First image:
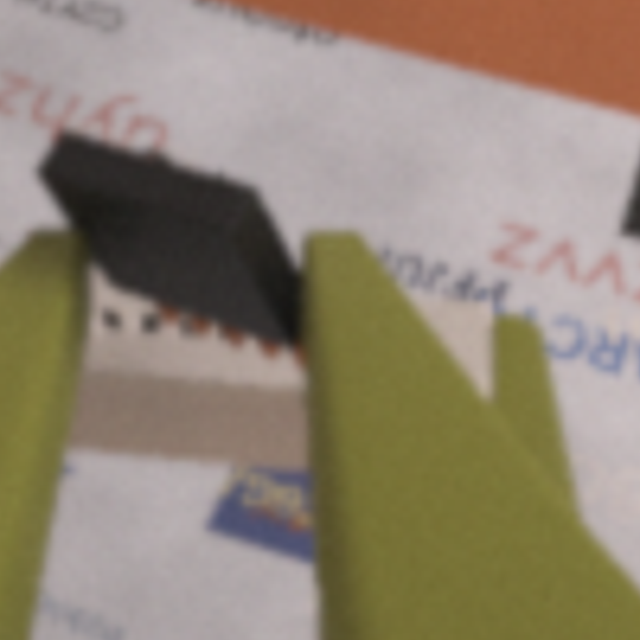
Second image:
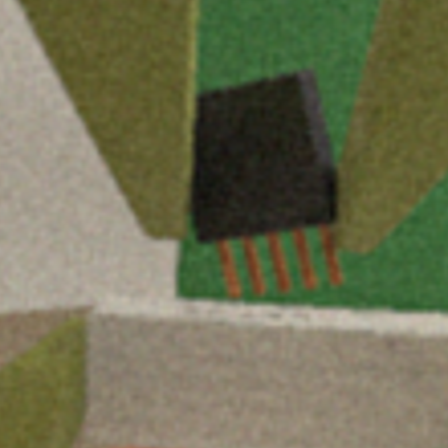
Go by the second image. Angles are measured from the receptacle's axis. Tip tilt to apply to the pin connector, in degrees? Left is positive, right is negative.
+16°
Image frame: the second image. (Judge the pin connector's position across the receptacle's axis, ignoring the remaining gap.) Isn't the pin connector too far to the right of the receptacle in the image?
Yes
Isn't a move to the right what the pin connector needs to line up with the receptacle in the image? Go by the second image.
No
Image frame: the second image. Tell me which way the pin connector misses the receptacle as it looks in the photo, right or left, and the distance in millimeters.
Right, 4.8 millimeters
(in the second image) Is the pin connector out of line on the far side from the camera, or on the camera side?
On the camera side, 3.6 mm.
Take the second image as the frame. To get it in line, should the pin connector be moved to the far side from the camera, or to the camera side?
To the far side from the camera, 3.6 mm.
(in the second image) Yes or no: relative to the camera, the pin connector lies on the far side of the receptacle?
No
